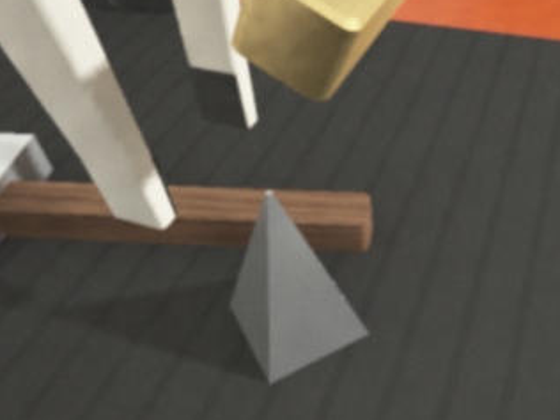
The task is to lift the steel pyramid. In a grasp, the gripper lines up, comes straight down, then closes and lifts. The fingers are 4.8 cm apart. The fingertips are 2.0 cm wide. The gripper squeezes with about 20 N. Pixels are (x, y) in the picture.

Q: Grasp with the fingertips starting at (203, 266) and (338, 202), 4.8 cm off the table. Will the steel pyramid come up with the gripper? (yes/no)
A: yes
